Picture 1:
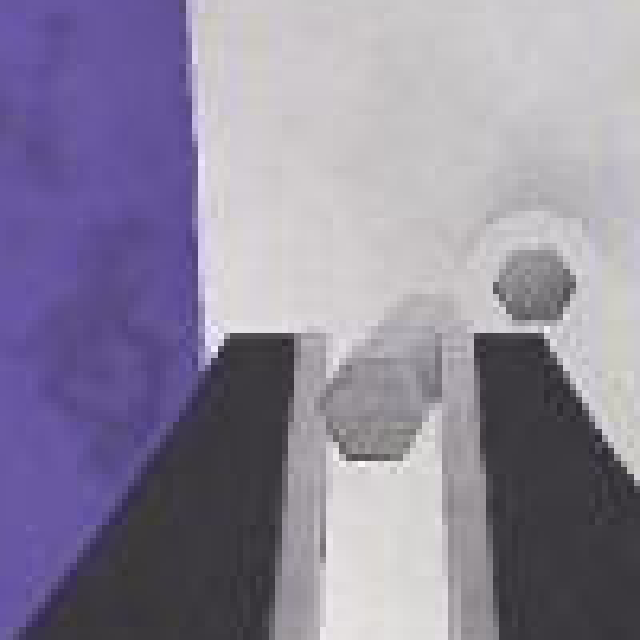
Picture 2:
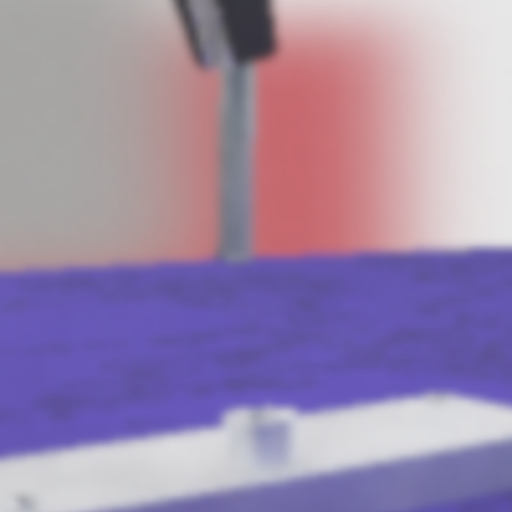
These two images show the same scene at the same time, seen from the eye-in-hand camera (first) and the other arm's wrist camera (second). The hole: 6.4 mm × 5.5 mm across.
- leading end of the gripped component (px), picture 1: (429, 332)
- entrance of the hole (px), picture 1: (534, 286)
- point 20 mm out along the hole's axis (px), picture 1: (546, 334)
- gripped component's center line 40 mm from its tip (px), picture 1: (375, 407)
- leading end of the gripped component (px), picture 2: (234, 262)
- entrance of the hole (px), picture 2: (260, 415)
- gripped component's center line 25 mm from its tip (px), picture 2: (237, 96)
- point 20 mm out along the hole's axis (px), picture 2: (255, 278)
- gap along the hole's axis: 22 mm
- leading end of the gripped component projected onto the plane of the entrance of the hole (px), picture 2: (240, 407)
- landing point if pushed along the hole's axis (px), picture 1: (431, 280)
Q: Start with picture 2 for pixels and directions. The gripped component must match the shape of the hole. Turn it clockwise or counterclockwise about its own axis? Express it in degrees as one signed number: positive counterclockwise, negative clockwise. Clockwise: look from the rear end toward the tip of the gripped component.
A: 3
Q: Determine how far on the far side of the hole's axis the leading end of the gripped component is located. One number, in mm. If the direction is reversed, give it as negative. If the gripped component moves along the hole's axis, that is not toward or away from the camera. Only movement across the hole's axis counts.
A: 7
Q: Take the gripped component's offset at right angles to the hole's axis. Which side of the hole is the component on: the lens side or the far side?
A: the far side
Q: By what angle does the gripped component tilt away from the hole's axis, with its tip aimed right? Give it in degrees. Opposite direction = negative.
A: -3
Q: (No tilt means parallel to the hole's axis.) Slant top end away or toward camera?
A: toward
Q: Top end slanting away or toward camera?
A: away
